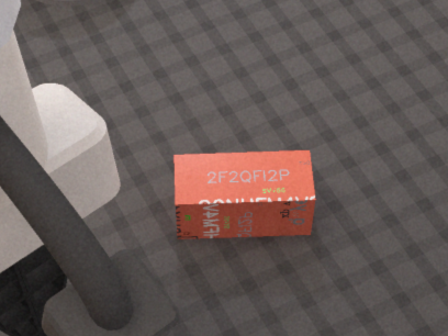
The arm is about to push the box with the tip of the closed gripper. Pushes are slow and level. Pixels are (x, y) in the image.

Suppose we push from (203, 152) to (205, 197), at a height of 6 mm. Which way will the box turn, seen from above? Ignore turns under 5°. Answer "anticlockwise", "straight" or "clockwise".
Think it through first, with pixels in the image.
In the image, it goes mostly down.
The center of mass is at (242, 195). Projected to the push's height, it's at (242, 205).
The push's line passes left of the center of mass.
Pushing down, left of the center of mass, turns it counterclockwise.
Answer: anticlockwise
